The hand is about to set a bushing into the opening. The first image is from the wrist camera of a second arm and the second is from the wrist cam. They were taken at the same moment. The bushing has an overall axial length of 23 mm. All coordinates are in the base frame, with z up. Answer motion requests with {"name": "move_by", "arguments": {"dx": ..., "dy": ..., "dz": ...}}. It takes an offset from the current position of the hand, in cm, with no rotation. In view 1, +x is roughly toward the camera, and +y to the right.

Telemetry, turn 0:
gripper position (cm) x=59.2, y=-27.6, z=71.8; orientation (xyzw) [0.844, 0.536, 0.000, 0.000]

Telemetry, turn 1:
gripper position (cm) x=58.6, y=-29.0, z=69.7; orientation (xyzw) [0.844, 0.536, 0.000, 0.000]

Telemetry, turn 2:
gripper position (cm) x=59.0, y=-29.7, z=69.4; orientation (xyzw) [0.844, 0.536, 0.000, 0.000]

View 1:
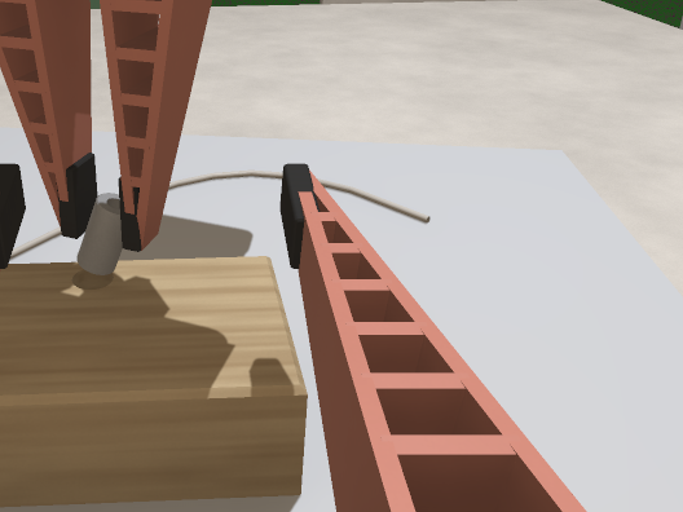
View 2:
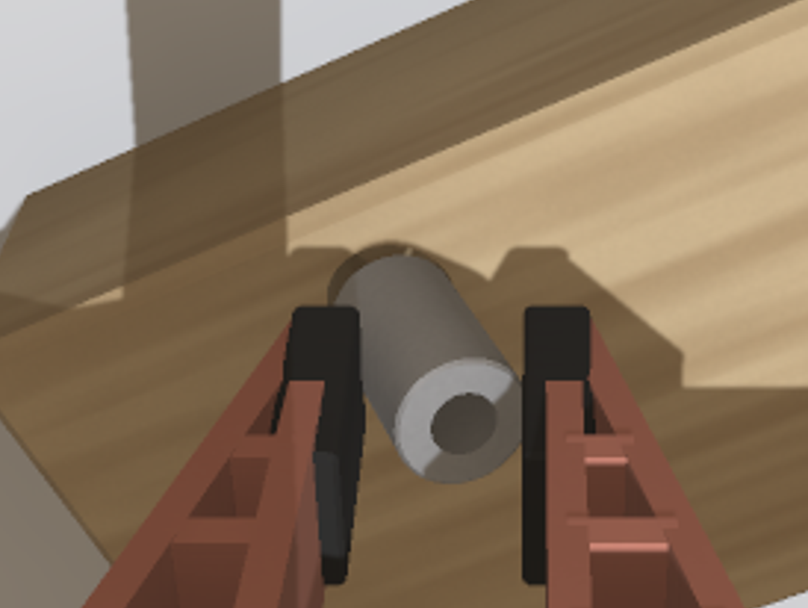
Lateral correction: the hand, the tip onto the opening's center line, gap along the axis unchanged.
{"name": "move_by", "arguments": {"dx": 0.1, "dy": -0.1, "dz": 0.0}}
